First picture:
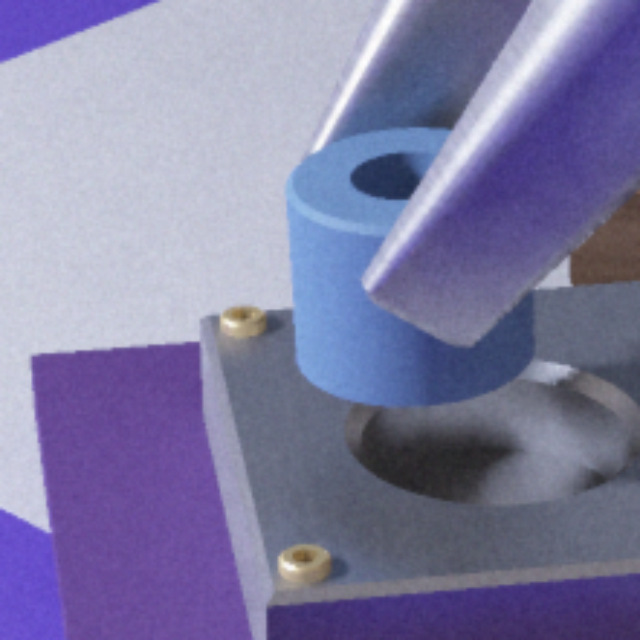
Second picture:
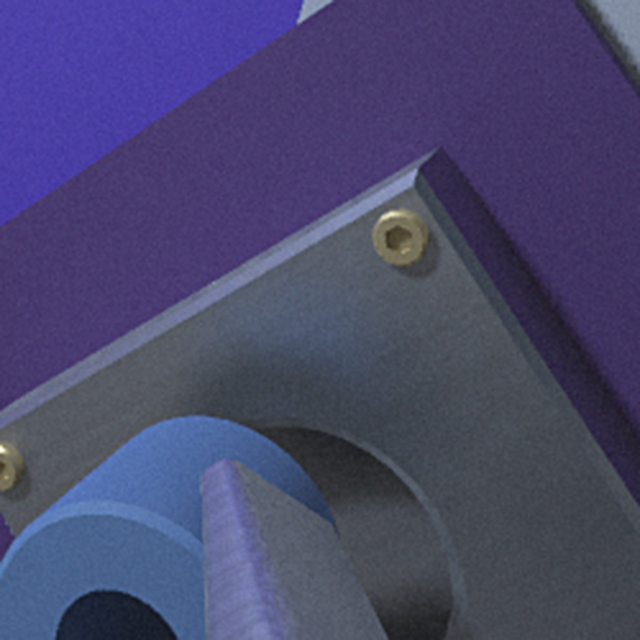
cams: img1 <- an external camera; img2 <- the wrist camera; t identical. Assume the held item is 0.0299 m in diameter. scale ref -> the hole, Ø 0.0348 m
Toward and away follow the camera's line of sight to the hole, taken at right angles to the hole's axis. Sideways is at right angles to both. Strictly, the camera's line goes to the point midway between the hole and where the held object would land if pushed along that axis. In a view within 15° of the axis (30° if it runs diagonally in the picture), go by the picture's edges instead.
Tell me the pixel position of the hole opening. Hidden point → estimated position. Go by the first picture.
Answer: (495, 428)

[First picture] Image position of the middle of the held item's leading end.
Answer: (415, 349)

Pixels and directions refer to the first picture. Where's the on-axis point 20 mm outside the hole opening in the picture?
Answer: (496, 288)

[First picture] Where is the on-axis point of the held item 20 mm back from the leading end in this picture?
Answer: (408, 204)

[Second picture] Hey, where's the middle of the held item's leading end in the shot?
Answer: (214, 549)

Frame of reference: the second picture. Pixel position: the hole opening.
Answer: (301, 575)

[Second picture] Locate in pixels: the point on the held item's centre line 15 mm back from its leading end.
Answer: (159, 616)

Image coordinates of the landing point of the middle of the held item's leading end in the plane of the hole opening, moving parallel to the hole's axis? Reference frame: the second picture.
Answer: (251, 499)

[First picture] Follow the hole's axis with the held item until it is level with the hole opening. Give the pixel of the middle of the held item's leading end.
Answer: (416, 437)

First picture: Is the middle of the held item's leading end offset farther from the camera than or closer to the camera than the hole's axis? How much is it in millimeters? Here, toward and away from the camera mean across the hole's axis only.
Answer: closer, 2.4 mm

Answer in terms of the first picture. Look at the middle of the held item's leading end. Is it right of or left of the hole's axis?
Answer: left

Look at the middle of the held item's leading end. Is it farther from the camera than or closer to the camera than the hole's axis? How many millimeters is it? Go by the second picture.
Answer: closer, 3.9 mm

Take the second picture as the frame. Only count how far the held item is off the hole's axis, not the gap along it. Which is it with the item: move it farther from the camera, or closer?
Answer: Move it farther from the camera, 3.9 mm.
